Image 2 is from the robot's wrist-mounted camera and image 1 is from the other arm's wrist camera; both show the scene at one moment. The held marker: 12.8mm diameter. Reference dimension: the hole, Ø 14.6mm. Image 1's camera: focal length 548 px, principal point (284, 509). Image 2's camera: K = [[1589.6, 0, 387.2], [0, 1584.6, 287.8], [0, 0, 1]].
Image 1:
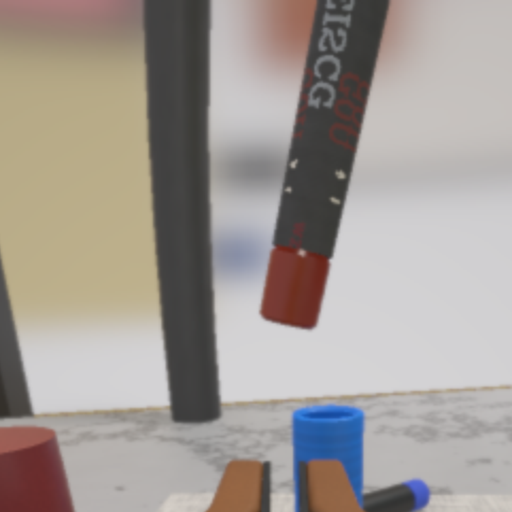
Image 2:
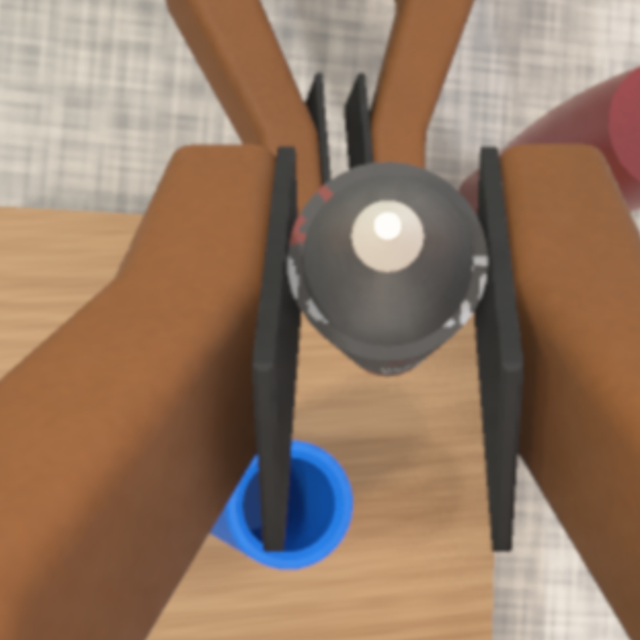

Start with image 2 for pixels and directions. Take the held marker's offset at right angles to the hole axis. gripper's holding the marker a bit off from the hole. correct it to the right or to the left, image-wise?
to the left
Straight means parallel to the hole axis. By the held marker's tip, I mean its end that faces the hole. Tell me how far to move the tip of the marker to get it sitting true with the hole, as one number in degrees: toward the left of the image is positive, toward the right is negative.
14.1°
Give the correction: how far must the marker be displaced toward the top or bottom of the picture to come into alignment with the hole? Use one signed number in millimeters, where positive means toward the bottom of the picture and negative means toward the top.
+25.7 mm
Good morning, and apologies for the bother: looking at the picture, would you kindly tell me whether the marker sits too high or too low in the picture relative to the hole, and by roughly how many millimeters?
Too high, by 25.7 mm
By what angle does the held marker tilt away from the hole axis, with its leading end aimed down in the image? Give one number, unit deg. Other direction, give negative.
-0.4
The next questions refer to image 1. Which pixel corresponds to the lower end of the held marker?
(287, 324)
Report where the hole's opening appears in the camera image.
(327, 412)
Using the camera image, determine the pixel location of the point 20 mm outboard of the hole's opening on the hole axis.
(327, 335)
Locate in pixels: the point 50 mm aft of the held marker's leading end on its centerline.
(345, 39)
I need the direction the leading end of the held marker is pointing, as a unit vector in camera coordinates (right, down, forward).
[-0.21, 0.91, 0.37]
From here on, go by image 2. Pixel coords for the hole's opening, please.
(290, 505)
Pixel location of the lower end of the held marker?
(387, 331)
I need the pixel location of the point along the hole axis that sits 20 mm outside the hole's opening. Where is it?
(316, 514)
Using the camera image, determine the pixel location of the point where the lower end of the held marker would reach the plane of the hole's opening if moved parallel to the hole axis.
(349, 338)
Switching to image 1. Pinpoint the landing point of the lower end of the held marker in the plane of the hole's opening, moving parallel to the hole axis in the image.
(290, 436)
